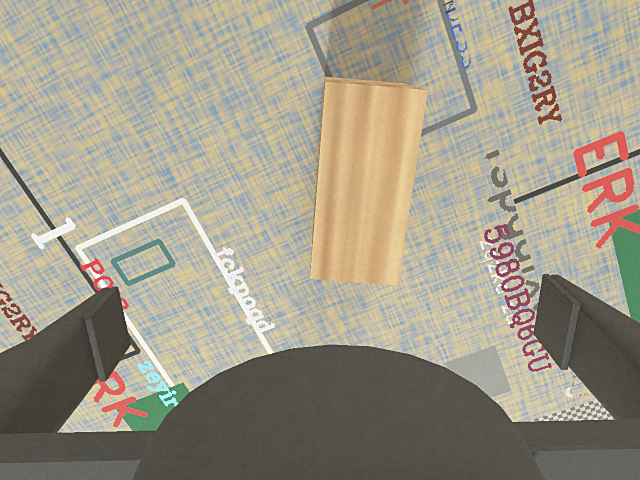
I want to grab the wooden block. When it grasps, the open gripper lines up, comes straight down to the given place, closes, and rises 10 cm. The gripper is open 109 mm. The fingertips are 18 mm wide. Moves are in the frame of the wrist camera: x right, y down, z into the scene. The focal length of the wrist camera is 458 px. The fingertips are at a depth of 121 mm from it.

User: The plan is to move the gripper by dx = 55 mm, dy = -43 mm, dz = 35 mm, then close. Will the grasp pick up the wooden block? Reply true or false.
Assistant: false

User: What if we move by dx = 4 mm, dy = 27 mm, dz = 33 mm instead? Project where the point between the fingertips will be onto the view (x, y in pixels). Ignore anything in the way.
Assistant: (340, 375)

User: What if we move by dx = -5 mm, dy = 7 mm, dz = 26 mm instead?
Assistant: (311, 320)

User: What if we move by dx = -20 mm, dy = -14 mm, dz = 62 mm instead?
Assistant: (276, 251)
